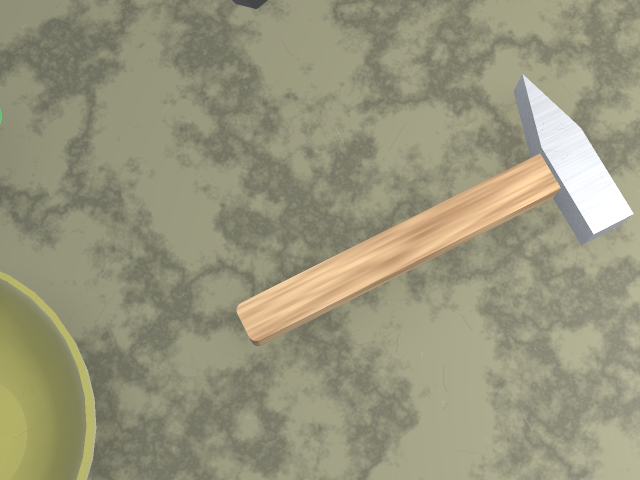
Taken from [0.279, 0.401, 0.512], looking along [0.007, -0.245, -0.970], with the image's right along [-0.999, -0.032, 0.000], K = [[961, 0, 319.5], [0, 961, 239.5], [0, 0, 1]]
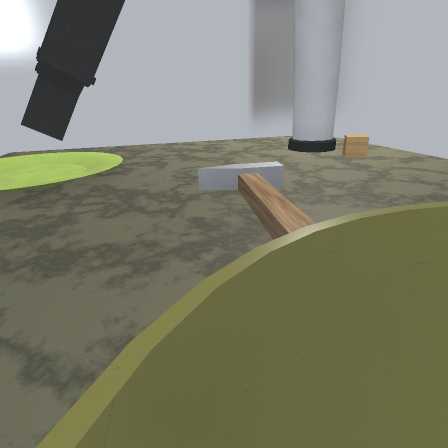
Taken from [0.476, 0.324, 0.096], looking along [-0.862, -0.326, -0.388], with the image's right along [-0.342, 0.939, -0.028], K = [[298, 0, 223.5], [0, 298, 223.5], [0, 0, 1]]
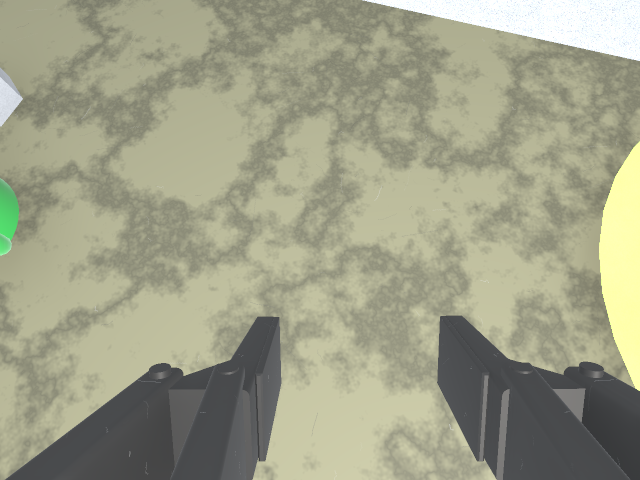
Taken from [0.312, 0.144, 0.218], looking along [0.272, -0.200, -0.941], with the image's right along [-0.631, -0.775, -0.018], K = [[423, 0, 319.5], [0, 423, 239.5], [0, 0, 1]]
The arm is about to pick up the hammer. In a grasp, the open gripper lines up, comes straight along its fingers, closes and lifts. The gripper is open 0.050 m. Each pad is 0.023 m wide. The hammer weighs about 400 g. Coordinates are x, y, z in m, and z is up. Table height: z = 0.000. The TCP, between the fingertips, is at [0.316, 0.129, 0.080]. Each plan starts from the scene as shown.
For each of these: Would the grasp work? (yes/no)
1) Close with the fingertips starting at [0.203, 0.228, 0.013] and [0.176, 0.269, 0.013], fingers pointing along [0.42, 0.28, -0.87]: yes
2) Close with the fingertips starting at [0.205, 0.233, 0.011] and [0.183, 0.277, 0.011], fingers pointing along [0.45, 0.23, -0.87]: yes
